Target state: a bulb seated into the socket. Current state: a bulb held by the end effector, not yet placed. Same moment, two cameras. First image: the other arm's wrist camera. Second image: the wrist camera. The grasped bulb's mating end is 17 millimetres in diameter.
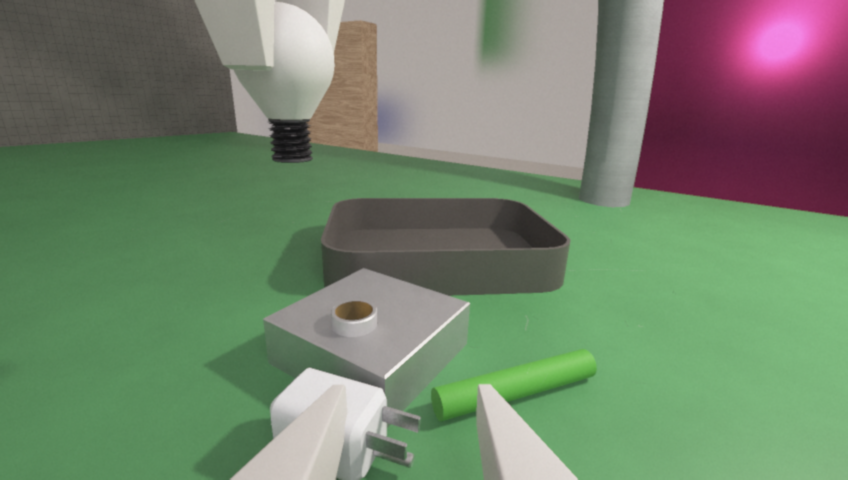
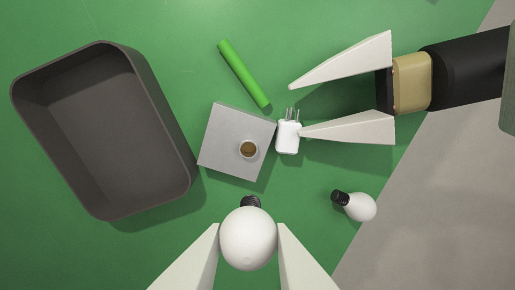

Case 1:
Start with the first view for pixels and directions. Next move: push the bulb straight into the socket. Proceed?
Not yet. Move the bulb 23 mm right and 7 mm toward the camera. Then guide it straight in.
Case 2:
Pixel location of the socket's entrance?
[354, 310]
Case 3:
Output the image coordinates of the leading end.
[292, 160]
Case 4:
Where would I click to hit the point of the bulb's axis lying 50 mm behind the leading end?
[281, 27]
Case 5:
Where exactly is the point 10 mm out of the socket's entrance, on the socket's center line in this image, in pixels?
[353, 291]
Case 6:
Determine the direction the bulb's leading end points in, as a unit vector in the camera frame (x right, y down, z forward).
[-0.03, 0.94, 0.33]
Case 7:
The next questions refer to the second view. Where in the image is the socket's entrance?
[248, 149]
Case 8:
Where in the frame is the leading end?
[250, 202]
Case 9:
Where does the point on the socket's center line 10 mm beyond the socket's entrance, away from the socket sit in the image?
[248, 152]
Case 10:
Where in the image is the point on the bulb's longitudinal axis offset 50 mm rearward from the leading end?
[247, 249]
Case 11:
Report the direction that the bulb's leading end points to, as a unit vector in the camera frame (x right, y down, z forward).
[0.00, -0.29, 0.96]
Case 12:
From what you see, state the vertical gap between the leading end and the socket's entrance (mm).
71 mm
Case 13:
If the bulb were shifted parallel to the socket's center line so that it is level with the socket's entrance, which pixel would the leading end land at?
[252, 169]
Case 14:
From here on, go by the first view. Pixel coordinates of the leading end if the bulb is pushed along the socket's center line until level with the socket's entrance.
[304, 307]
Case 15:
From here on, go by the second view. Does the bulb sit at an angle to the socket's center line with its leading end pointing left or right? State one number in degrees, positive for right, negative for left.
+0.1
